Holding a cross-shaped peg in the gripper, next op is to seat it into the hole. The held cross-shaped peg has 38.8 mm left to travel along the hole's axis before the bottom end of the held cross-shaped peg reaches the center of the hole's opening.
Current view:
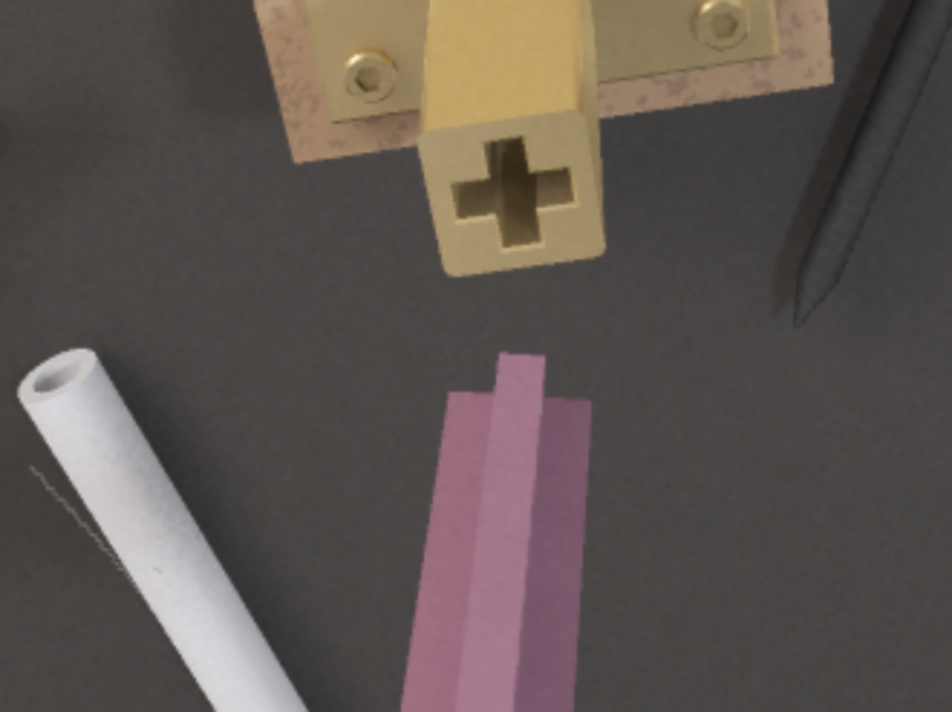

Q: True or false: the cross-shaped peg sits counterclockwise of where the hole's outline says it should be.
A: False.
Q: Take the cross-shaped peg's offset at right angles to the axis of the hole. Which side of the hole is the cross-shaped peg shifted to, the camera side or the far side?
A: The camera side, 4.1 mm.
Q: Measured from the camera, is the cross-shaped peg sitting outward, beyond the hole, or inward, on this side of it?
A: Inward
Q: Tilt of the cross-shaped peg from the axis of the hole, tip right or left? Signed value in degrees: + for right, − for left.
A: 3
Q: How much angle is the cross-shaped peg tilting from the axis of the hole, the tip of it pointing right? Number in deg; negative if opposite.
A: 3
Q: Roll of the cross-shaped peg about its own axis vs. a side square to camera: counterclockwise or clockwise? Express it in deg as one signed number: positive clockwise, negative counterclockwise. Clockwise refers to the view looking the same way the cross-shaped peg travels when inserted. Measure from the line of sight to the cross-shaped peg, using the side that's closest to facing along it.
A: -3
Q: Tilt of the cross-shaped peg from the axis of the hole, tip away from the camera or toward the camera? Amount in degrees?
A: toward, 1 degree
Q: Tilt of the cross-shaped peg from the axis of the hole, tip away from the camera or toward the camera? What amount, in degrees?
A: toward, 1 degree
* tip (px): x=520, y=409
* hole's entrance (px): x=512, y=195
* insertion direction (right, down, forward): [0.01, -0.61, 0.79]
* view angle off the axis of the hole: 28 degrees
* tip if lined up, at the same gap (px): x=508, y=456
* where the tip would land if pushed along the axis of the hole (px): x=522, y=151
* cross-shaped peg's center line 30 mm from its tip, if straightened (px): x=518, y=691
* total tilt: 3 degrees
